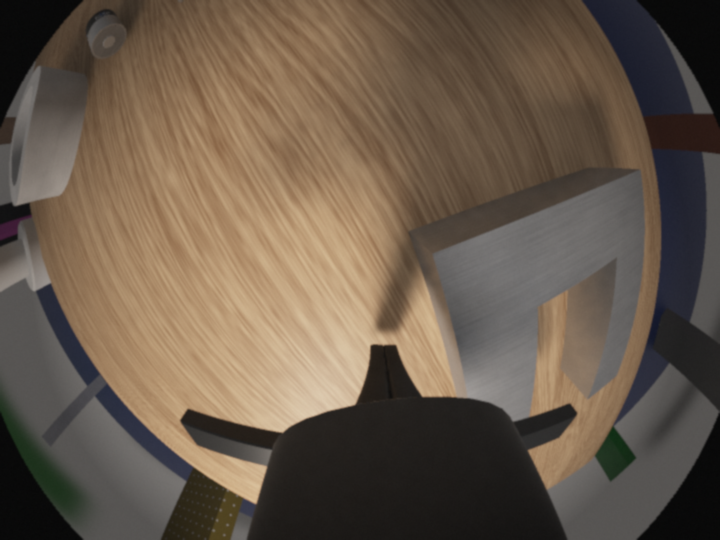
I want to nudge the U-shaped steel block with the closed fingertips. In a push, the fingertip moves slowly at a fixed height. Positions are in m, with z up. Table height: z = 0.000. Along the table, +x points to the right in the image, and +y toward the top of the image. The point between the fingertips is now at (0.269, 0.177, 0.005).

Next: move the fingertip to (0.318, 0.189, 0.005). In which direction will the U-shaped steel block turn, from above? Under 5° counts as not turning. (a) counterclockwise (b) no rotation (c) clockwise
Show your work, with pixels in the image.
The push goes from (383, 347) to (493, 319).
In the image, it goes mostly right.
The center of mass is at (556, 313). Projected to the push's height, it's at (541, 302).
The push's line passes through the center of mass.
Pushing right, through the center of mass, slides it with almost no turn.
Answer: b

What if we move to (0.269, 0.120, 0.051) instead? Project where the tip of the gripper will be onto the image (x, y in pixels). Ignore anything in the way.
(380, 500)

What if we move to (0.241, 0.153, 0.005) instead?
(321, 385)
